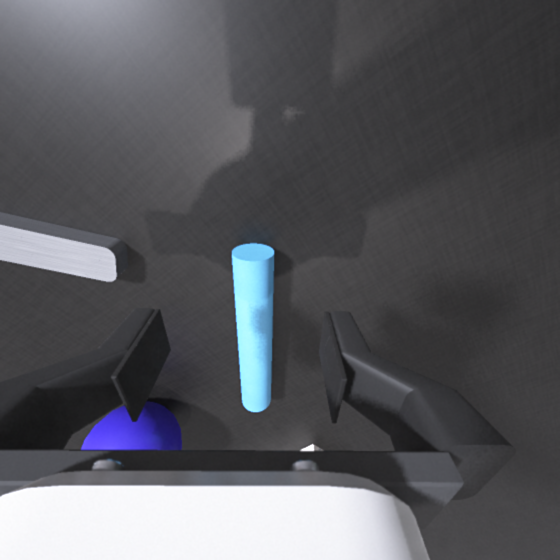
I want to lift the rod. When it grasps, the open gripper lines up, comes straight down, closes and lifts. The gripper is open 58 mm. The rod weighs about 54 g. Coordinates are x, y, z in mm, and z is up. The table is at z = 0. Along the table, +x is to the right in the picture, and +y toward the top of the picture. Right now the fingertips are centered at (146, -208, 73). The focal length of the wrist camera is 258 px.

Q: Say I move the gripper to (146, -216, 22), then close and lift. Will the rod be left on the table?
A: Yes.

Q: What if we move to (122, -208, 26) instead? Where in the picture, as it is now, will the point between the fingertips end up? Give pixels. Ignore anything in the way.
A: (208, 270)

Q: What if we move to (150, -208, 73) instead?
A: (254, 331)

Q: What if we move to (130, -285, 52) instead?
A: (229, 404)

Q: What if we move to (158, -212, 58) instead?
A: (275, 313)
